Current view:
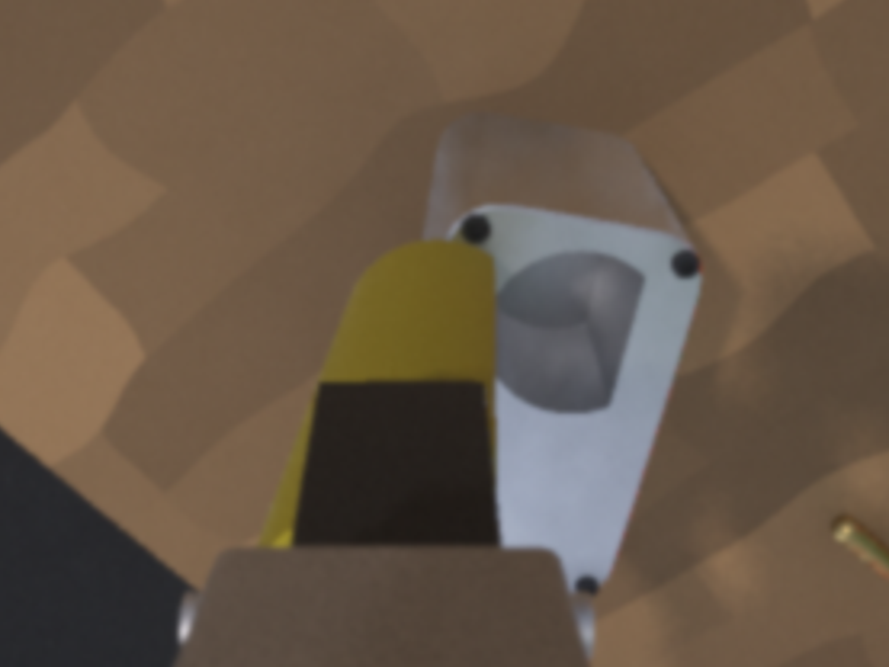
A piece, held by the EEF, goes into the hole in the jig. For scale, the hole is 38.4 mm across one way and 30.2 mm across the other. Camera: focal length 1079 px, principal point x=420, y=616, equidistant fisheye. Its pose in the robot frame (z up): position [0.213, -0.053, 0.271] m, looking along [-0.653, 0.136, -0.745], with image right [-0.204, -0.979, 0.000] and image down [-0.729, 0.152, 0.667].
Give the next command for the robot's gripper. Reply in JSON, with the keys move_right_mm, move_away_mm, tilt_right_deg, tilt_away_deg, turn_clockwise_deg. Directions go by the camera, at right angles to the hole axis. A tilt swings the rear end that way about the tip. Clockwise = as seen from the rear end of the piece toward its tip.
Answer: {"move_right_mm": 27.7, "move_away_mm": 7.4, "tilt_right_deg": 2, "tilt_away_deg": 8, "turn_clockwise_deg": 8}
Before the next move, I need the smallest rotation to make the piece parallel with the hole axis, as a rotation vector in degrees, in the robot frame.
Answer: [2, -8, 0]
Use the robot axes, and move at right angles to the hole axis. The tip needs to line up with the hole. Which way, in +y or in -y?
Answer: -y
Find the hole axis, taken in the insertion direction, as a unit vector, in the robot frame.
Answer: [0.00, 0.00, -1.00]
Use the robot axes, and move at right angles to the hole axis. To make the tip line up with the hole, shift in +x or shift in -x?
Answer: -x
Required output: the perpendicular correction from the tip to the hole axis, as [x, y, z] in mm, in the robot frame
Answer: [-8.2, -27.5, 0.0]
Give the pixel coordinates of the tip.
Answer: x=438, y=329
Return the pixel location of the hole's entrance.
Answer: x=576, y=335
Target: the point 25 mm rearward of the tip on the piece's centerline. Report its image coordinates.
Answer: x=432, y=375
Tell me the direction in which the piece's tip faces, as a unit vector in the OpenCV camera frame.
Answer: [0.06, -0.57, 0.82]
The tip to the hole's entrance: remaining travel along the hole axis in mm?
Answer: 2.7 mm
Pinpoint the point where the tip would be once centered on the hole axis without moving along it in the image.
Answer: x=578, y=341
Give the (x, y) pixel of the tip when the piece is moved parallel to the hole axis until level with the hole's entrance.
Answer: x=438, y=323
